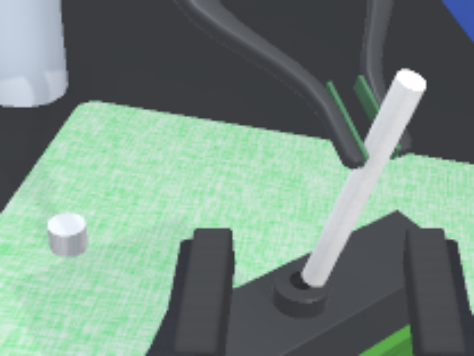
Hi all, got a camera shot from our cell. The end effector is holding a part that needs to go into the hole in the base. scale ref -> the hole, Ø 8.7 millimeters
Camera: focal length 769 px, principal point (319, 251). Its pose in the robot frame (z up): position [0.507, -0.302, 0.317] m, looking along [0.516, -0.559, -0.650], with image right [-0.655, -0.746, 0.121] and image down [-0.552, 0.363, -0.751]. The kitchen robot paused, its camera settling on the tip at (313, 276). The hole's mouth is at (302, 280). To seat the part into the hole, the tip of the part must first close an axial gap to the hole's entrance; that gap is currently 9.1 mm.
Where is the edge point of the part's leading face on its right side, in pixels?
(325, 280)
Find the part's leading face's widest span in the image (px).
25 px
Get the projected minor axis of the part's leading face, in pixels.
18 px
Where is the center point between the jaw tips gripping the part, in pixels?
(380, 158)
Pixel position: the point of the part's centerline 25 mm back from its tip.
(340, 223)
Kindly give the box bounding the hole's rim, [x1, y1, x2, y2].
[289, 271, 315, 289]
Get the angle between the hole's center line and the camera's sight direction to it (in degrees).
47°
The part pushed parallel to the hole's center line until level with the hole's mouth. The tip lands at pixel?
(310, 297)
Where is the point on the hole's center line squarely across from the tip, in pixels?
(305, 259)
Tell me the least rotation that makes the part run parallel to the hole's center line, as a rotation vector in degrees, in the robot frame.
[-4, 12, 0]
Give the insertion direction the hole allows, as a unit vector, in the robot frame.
[0.00, 0.00, -1.00]
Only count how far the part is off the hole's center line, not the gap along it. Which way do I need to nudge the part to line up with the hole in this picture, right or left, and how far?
Left, 3.5 mm
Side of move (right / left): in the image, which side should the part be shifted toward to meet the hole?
Left
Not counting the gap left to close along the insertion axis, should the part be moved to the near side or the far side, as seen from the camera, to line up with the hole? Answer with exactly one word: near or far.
far
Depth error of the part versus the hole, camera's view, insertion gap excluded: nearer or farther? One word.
nearer
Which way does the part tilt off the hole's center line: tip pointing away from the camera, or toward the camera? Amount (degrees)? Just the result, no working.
Away, 5°
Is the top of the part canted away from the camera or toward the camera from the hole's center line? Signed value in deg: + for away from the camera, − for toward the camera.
-5
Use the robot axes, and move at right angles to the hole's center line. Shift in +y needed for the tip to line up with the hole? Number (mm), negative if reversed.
-3.0
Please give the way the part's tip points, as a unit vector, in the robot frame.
[0.21, 0.07, -0.97]
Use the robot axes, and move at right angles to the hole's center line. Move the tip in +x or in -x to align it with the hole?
+x
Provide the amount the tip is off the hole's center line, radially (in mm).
8.2 mm
